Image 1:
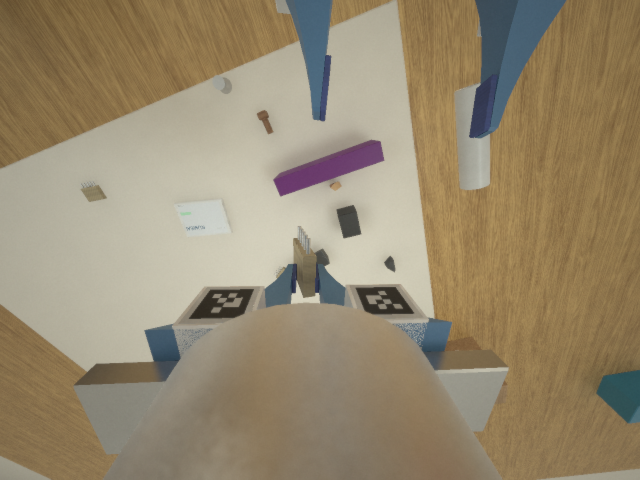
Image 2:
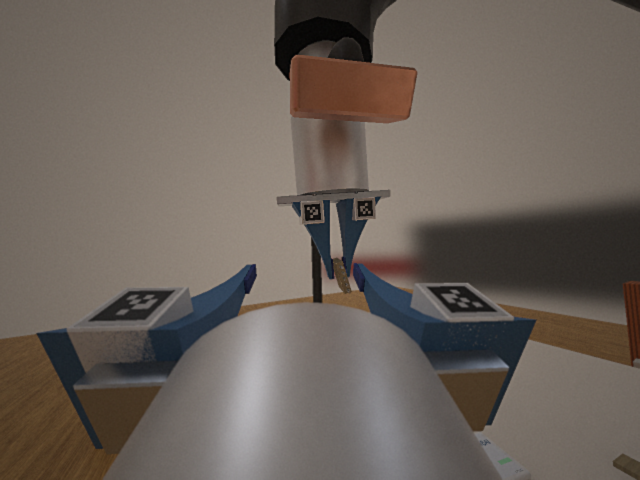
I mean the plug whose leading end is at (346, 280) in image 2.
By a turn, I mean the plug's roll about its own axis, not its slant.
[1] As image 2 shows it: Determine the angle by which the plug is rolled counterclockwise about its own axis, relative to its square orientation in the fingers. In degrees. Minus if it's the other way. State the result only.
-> +13
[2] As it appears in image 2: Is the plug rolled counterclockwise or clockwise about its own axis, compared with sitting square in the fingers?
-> Counterclockwise
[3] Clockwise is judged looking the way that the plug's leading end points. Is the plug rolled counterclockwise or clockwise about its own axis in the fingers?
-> Clockwise
